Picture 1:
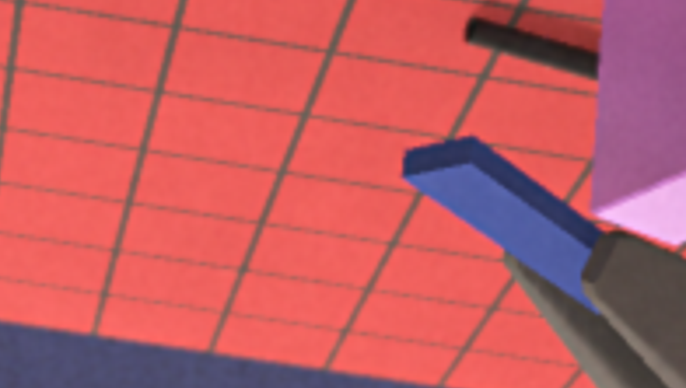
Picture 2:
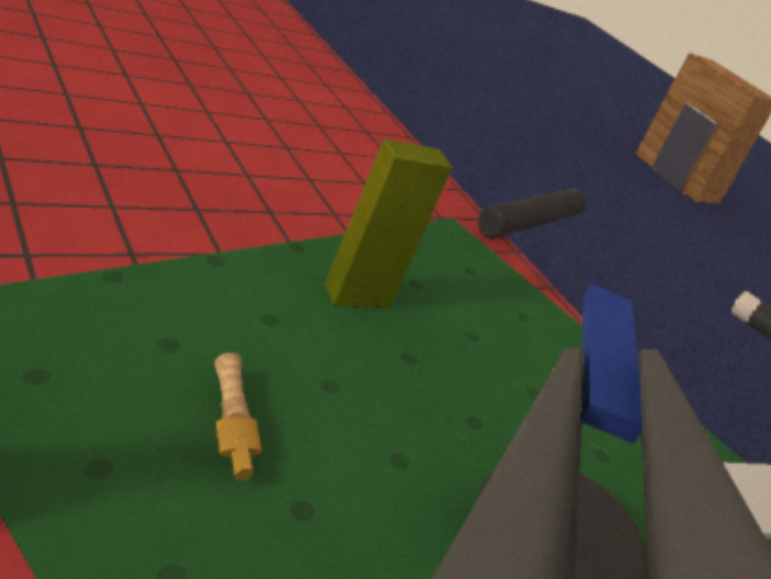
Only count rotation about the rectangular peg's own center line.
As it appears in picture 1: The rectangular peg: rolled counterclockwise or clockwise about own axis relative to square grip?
counterclockwise
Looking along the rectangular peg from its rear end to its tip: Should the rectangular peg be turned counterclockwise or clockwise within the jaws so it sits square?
counterclockwise
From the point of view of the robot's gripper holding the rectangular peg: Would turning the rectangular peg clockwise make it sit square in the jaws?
no
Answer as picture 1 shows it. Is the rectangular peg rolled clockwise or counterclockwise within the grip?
counterclockwise
